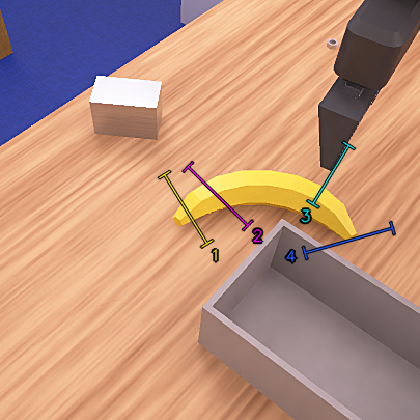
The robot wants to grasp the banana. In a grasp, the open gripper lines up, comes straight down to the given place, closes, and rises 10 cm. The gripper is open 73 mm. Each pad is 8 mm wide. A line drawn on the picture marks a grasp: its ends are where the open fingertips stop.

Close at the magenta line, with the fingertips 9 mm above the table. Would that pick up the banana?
Yes
